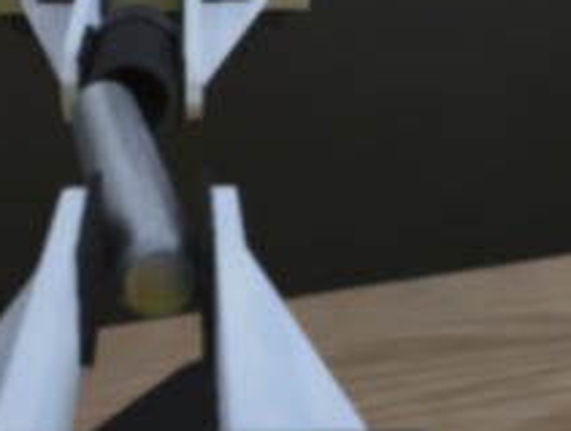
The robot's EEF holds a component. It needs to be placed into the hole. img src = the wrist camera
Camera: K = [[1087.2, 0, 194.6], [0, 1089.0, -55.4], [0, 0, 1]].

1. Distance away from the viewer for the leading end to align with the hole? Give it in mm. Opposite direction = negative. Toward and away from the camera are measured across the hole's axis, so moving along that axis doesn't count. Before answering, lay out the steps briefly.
Leading end at [103, 110], hole at [130, 102]
Gap along the axis ≈ 7.9 mm
Pushed straight in, it lands at [105, 95]
Its miss has a component of 3.0 px toward the viewer
Scale that way ≈ 5.05 px/mm
Offset = 3.0 / 5.05 = 0.6 mm
Answer: +0.6
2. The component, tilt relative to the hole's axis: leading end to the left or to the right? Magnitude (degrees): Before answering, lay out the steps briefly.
Leading end at [103, 110]
50 mm back along its center line: [145, 236]
If it were straight, that would be at [77, 242]
The difference has a component of 66.0 px to the right
At about 7.34 px/mm, that's 66.0 / 7.34 = 9.0 mm
Its tail end leans asin(9.0 / 50) = 10° that way, so its leading end points to the left
Answer: Left, 10 degrees
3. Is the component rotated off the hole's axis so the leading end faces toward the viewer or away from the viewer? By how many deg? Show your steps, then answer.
Leading end at [103, 110]
50 mm back along its center line: [145, 236]
If it were straight, that would be at [77, 242]
The difference has a component of 13.0 px toward the viewer
At about 6.78 px/mm, that's 13.0 / 6.78 = 1.9 mm
Its tail end leans asin(1.9 / 50) = 2° that way, so its leading end points away from the viewer
Answer: Away, 2 degrees
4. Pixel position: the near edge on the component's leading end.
[106, 86]
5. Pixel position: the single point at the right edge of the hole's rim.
[168, 108]
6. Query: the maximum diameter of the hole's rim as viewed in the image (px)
77 px
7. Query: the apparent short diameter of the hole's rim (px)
73 px
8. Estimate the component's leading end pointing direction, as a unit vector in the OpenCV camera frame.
[-0.20, -0.20, 0.96]
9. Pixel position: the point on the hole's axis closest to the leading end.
[128, 117]
